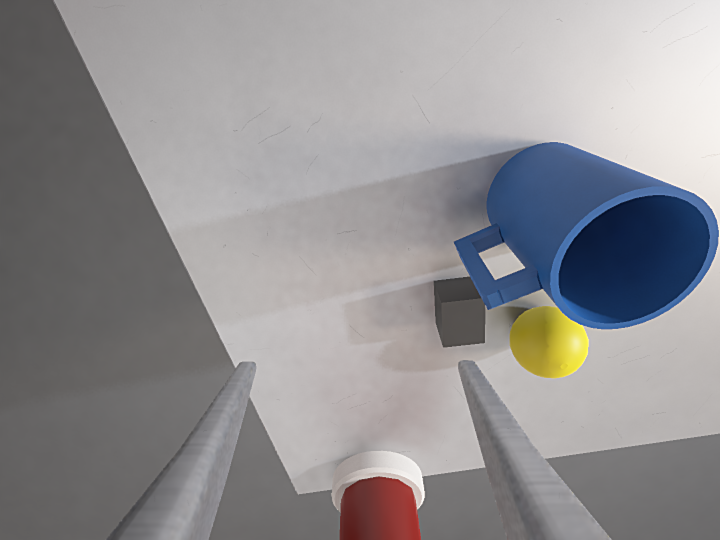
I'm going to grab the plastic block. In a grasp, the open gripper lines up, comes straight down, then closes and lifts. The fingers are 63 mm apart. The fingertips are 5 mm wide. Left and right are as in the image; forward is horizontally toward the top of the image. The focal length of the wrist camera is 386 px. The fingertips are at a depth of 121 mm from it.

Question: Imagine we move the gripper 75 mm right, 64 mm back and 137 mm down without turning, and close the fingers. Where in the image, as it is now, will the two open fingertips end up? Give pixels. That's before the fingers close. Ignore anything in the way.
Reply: (418, 300) and (507, 299)

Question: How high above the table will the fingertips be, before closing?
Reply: 13 mm

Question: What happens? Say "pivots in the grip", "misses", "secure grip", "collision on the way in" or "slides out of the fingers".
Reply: secure grip

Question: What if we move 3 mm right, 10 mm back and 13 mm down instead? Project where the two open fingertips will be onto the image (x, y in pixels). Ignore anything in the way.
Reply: (276, 362) and (454, 361)

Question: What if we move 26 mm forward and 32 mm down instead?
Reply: (267, 248) and (445, 247)

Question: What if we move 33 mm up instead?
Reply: (224, 463) and (490, 461)

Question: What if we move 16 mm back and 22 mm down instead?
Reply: (274, 358) and (439, 357)

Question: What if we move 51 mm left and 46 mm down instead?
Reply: (158, 290) and (310, 289)

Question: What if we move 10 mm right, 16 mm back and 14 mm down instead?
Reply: (299, 371) and (471, 370)

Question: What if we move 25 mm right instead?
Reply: (335, 365) and (536, 364)

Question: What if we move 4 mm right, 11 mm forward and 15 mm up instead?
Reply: (251, 374) and (490, 373)
